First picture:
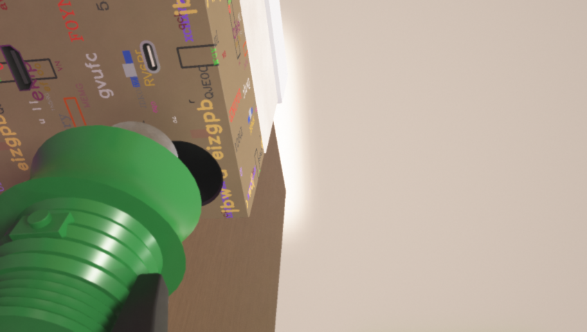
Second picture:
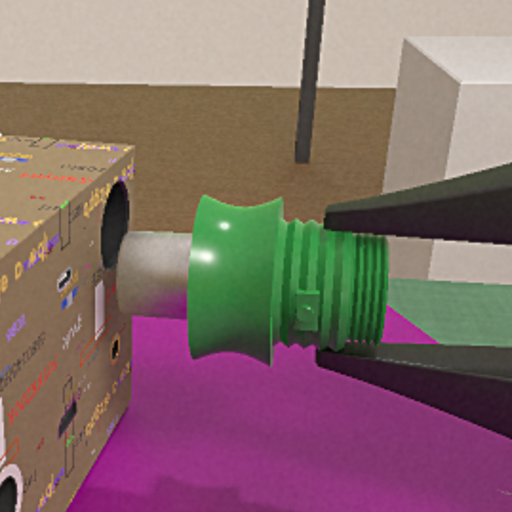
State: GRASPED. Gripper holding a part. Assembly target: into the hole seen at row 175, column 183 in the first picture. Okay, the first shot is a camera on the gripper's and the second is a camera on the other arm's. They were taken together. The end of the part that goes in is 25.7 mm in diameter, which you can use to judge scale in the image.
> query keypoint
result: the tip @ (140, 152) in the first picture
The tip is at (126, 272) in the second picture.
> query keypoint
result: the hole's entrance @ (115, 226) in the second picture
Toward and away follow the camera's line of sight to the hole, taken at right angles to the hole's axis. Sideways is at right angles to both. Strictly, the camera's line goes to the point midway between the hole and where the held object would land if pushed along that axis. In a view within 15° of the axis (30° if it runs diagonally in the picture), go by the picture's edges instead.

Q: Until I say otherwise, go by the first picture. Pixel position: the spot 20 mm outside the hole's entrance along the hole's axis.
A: (166, 209)
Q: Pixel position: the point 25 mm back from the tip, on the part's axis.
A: (114, 202)
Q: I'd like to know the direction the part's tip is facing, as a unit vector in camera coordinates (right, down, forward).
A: [0.02, -0.59, 0.81]
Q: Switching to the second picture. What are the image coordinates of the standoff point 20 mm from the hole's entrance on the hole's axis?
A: (176, 233)
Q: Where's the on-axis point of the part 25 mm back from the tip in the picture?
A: (208, 278)
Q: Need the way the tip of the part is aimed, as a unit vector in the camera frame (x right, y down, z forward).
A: [-0.95, -0.06, 0.30]
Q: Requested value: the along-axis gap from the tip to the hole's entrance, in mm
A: 8.4
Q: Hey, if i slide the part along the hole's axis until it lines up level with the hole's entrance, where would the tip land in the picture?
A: (99, 269)
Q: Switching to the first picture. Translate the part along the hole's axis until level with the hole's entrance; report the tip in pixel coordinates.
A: (148, 140)
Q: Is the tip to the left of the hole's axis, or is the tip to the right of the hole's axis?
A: left
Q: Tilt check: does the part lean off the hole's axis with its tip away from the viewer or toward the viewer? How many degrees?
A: 2 degrees toward
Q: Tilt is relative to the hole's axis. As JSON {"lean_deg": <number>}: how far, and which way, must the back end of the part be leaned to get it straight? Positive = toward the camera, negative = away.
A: {"lean_deg": 2}
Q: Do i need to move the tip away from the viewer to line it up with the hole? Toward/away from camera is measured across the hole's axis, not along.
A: yes
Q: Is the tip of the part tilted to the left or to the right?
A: The tip is tilted to the left.
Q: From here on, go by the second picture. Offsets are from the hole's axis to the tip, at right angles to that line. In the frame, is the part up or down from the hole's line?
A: It's down from the line in the frame.
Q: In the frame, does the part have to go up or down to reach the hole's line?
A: It has to go up in the frame.
